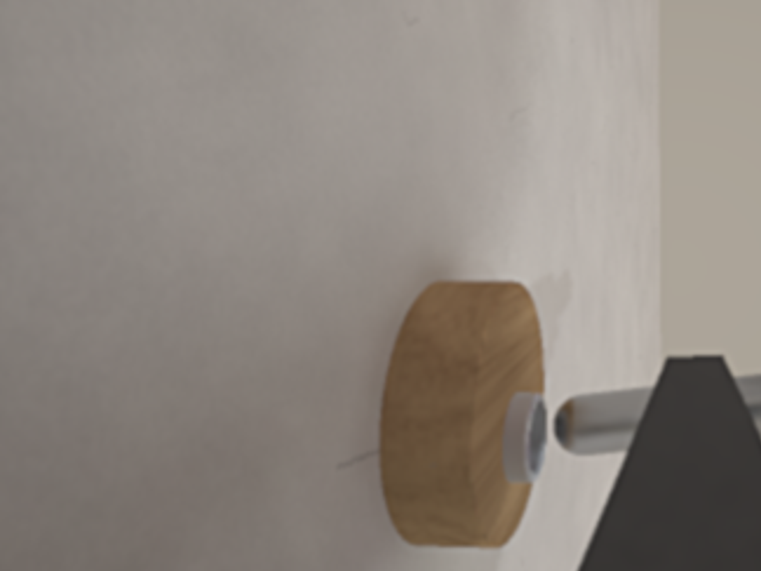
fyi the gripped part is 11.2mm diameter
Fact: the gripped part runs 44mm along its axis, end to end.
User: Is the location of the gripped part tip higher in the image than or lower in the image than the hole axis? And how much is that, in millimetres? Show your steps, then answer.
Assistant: Tip at (554, 428), hole at (538, 437)
Gap along the axis ≈ 1.9 mm
Pushed straight in, it lands at (544, 427)
Its miss has a component of 9.7 px toward the top of the picture
Scale that way ≈ 5.68 px/mm
Offset = 9.7 / 5.68 = 1.7 mm
=> higher, 1.7 mm
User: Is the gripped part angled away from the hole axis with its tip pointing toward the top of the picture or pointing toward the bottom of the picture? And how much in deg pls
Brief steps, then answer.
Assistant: Tip at (554, 428)
30 mm back along its center line: (715, 410)
If it were straight, that would be at (716, 431)
The difference has a component of 21.4 px toward the top of the picture
At about 5.61 px/mm, that's 21.4 / 5.61 = 3.8 mm
Its tail end leans asin(3.8 / 30) = 7° that way, so its tip points toward the bottom of the picture
=> down, 7°
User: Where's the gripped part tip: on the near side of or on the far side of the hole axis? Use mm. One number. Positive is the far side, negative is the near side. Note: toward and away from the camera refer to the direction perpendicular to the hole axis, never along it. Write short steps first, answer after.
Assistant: Tip at (554, 428), hole at (538, 437)
Gap along the axis ≈ 1.9 mm
Pushed straight in, it lands at (544, 427)
Its miss has a component of 5.3 px to the far side
Scale that way ≈ 1.25 px/mm
Offset = 5.3 / 1.25 = 4.2 mm
=> +4.2
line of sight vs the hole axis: 77°
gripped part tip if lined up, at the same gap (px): (548, 437)
